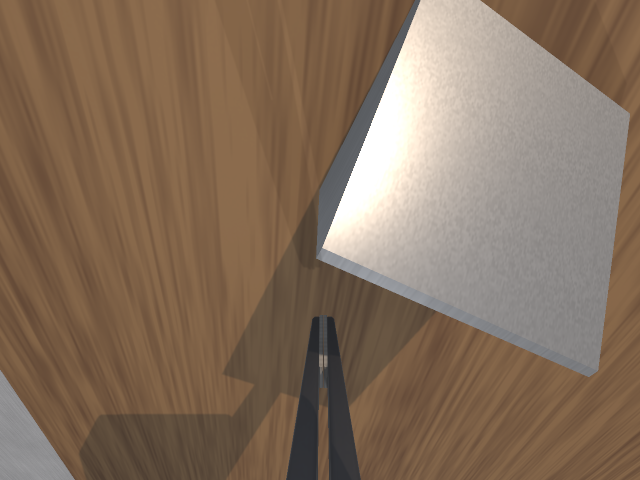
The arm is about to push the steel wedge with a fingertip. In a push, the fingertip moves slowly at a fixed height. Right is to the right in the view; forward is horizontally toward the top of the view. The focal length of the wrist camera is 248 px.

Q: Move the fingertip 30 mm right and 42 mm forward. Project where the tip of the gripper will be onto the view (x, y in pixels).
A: (441, 202)

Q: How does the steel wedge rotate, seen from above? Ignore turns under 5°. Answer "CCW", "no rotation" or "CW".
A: no rotation
